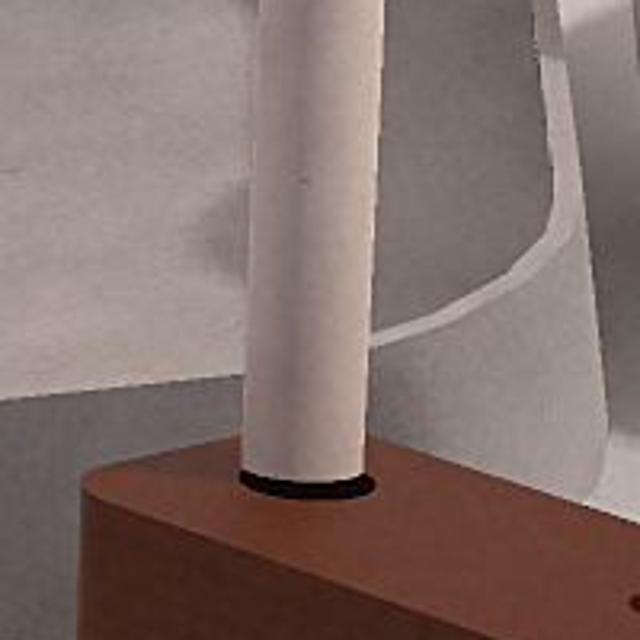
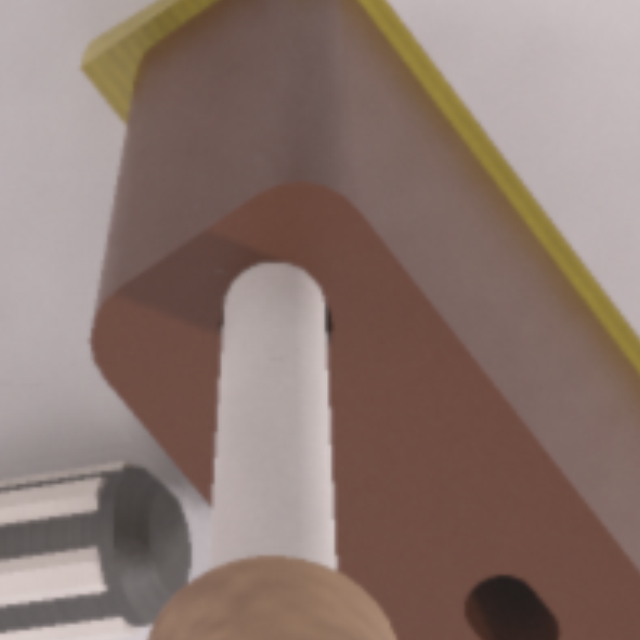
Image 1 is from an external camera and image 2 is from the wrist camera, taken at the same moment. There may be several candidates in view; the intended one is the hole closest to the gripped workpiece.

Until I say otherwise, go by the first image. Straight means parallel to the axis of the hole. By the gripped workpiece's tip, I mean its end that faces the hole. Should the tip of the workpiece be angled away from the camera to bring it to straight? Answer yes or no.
yes
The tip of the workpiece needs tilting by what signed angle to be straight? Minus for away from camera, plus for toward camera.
-4°
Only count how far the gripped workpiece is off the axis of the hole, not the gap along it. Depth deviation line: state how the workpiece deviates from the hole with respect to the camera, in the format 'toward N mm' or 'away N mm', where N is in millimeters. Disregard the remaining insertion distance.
away 2 mm
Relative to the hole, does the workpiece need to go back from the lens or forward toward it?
Forward toward the lens, 2 mm.
